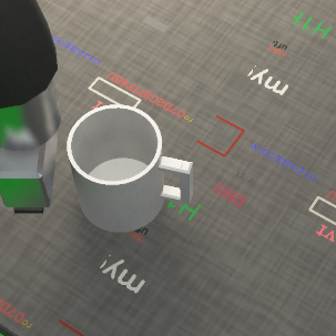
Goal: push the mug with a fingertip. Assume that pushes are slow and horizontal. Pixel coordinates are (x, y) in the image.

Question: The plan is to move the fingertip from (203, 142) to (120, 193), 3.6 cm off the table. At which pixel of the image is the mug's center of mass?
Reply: (125, 175)

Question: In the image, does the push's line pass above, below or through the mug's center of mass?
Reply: Below it

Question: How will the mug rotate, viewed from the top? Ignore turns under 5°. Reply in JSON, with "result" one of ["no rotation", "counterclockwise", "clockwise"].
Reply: {"result": "clockwise"}
